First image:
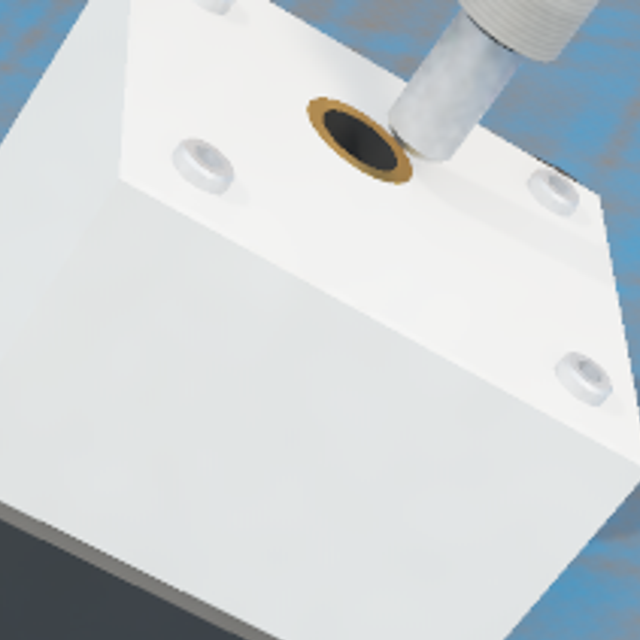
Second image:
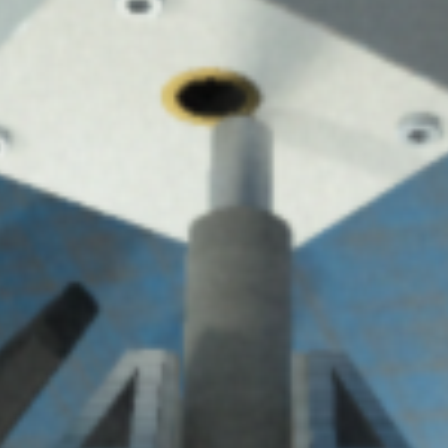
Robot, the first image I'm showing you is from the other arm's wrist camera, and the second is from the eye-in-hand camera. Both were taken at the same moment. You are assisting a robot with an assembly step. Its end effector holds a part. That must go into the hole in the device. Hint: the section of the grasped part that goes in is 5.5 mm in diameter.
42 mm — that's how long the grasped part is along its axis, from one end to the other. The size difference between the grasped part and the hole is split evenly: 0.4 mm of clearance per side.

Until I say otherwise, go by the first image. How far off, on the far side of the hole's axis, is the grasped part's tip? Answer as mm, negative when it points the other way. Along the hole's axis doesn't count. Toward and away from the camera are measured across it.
1.1
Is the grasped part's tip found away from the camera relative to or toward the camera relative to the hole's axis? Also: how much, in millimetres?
away, 1.1 mm
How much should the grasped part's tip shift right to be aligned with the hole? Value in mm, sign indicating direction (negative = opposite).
-3.1
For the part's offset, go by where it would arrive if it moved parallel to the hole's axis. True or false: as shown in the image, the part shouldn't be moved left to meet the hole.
False
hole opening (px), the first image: [359, 140]
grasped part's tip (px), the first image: [413, 143]
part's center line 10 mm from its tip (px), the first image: [496, 29]
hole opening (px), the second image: [210, 97]
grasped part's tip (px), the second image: [241, 126]
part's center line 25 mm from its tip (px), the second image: [238, 384]
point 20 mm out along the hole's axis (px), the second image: [205, 298]
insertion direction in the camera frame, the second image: [0.00, -0.91, 0.41]
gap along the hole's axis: 1.8 mm
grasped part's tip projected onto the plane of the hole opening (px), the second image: [241, 110]
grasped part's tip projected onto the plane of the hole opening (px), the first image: [399, 162]
